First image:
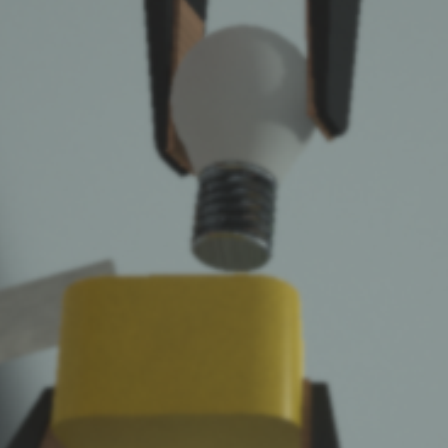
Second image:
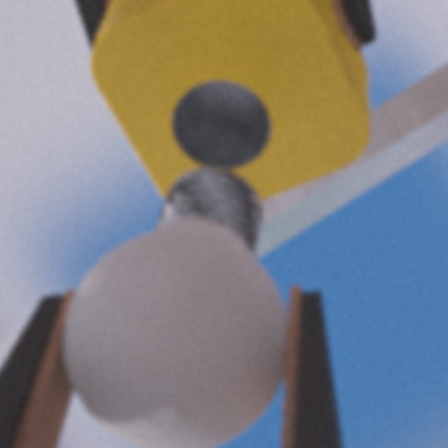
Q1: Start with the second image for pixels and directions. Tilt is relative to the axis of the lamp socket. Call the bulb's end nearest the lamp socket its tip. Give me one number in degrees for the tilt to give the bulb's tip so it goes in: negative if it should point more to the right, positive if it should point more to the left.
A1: +3°

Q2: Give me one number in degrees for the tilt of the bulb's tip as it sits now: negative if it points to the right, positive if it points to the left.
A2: -3°

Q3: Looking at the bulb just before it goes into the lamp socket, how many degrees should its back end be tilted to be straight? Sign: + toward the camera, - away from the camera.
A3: +2°

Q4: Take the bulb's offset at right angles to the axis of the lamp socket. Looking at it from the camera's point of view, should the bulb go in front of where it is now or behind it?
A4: front

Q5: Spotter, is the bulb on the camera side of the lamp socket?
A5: No

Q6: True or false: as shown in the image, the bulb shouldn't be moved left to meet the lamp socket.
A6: False
